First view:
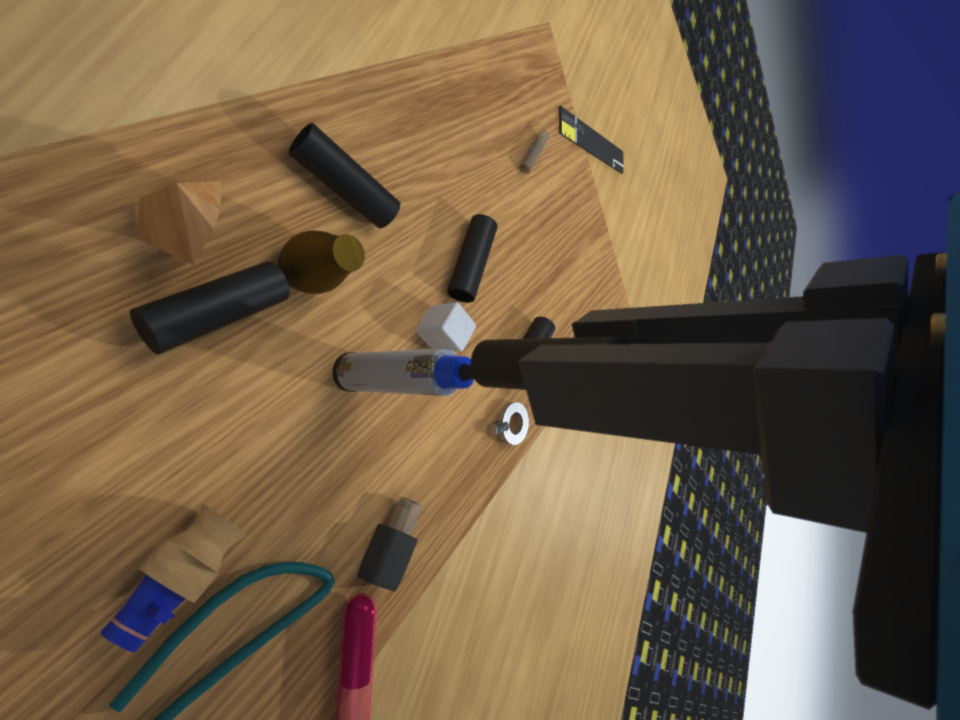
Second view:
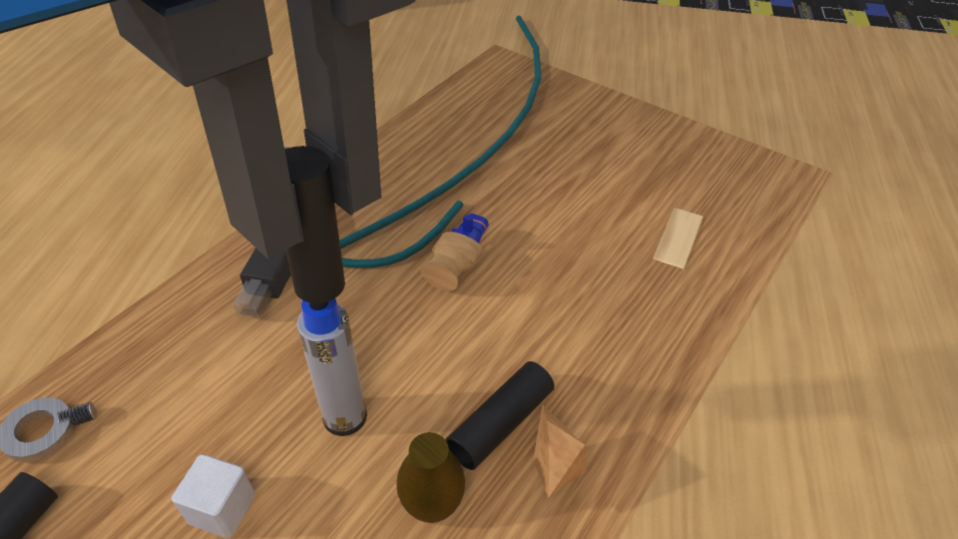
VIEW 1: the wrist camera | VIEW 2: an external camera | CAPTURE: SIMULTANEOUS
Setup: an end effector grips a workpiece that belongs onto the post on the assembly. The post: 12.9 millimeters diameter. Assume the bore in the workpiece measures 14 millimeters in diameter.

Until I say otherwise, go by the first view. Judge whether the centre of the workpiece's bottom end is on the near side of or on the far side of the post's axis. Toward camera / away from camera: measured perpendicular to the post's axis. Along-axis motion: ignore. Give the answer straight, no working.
Near side
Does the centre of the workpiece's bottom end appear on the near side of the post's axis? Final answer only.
Yes
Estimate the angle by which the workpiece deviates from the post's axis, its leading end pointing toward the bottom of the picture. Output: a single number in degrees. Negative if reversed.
-2
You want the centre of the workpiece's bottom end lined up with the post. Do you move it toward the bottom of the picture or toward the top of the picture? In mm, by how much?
3.1 mm down
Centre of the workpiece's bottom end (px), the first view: (486, 363)
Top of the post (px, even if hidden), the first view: (477, 372)
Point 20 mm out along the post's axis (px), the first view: (523, 372)
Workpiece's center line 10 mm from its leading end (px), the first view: (509, 363)
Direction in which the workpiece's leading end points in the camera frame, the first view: [-0.72, -0.02, 0.69]
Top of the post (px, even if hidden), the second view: (316, 291)
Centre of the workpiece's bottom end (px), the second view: (319, 285)
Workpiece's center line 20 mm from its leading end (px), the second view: (312, 239)
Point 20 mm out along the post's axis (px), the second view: (306, 249)
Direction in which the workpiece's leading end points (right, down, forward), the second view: [-0.04, 0.71, 0.70]
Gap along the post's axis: 5.7 mm
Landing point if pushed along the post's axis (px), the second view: (322, 297)
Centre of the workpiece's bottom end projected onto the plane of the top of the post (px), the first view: (474, 363)
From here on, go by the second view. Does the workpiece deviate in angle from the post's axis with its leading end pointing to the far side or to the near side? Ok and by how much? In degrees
2° to the near side
